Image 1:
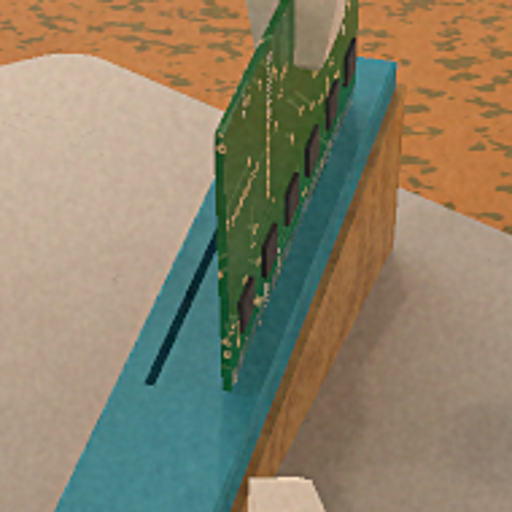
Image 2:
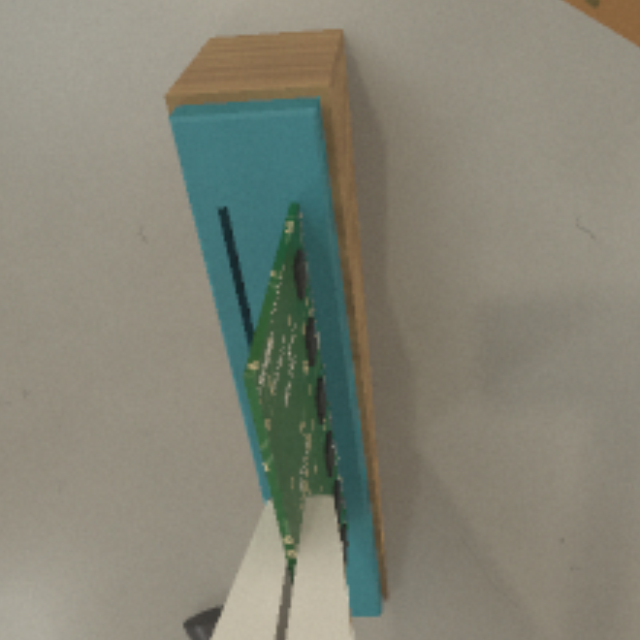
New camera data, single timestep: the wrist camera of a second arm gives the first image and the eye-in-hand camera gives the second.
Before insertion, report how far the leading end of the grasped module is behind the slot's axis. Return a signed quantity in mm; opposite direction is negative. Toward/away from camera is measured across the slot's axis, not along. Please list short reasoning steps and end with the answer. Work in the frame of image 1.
Image 1: leading end at x=294, y=230, slot at x=222, y=226
Image 2: leading end at x=324, y=390, slot at x=263, y=393
Let g be the gap along the axis, d the offset away from image 1's camera, and s the offset to the right in image 1
s ≈ 13.5 mm
In image 1 it looks -1.3 mm out along the axis: 0.75 g + 0.66 d - 0.02 s = -1.3
In image 2 it looks -3.6 mm out along the axis: 0.61 g - 0.63 d - 0.48 s = -3.6
Solving: g = 1.4 mm, d = -3.2 mm
So: -3.2
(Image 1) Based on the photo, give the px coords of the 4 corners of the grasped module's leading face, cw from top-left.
x=344, y=100, x=352, y=101, x=234, y=384, x=225, y=382
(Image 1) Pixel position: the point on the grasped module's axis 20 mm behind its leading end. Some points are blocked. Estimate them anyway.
x=295, y=146
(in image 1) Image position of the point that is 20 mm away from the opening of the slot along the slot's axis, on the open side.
x=219, y=143
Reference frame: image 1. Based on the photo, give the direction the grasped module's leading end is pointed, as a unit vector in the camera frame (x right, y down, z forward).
[0.11, 0.68, 0.72]
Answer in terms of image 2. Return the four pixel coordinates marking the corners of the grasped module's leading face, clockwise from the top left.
x=291, y=212, x=300, y=212, x=347, y=520, x=341, y=520
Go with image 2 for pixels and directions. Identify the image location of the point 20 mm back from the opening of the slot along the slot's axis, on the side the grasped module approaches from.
x=249, y=452
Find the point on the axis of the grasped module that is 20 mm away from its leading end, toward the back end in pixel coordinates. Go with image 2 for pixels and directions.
x=316, y=449
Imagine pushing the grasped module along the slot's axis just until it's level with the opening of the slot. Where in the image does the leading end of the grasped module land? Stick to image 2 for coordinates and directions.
x=324, y=386
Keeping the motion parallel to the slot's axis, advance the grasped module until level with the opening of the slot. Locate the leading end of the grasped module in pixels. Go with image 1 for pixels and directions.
x=294, y=235
